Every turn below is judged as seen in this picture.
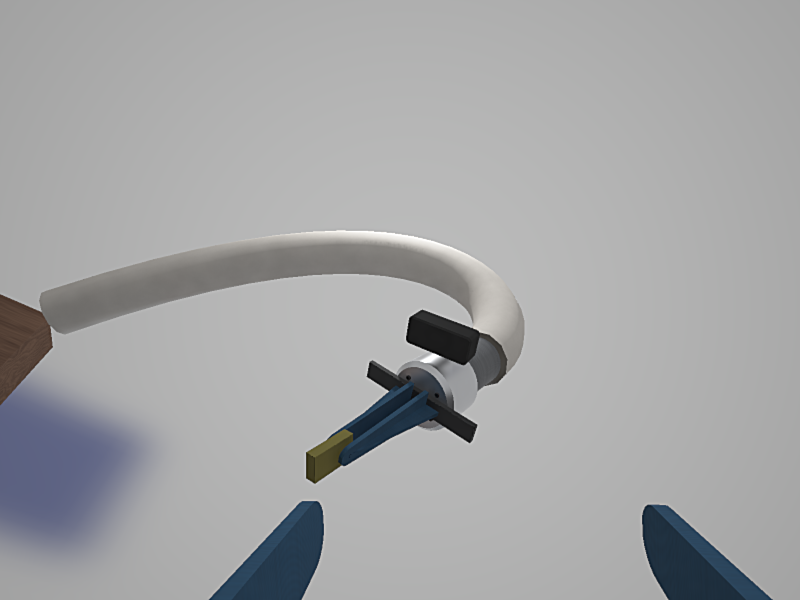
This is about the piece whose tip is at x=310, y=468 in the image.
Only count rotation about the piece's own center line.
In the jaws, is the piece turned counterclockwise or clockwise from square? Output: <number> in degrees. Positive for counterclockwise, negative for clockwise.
10
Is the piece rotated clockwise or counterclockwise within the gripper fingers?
Counterclockwise
